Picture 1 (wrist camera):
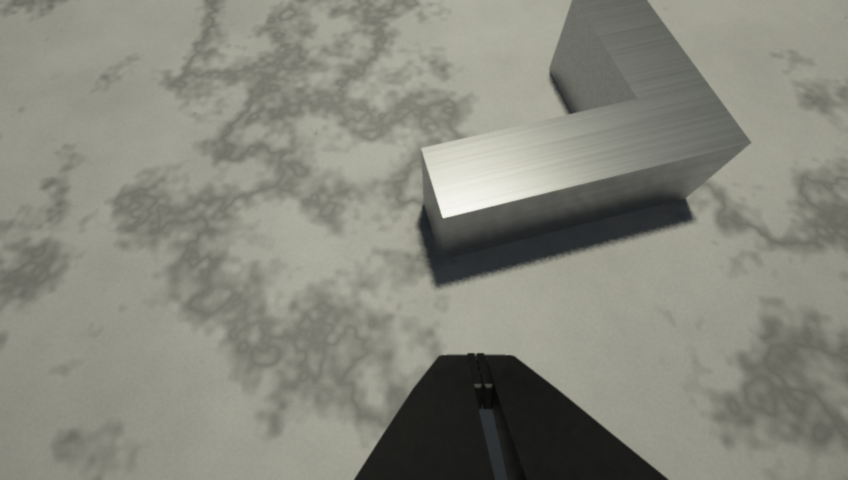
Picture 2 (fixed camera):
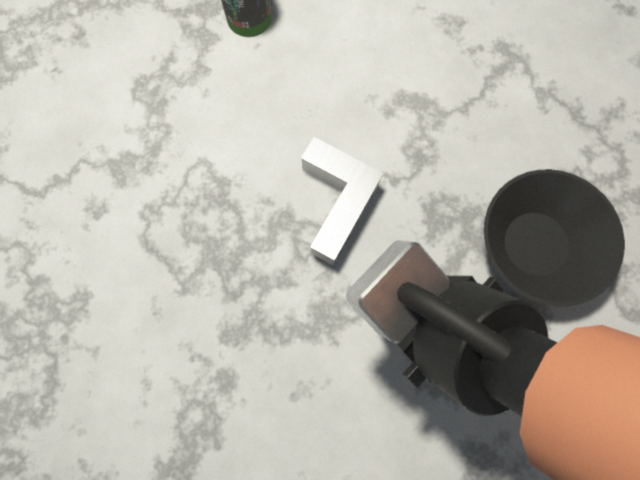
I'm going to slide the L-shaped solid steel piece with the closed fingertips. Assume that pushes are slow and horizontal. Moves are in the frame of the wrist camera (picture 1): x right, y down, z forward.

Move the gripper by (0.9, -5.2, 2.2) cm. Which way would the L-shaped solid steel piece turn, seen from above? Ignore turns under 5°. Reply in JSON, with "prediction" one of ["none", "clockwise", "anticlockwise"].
{"prediction": "clockwise"}
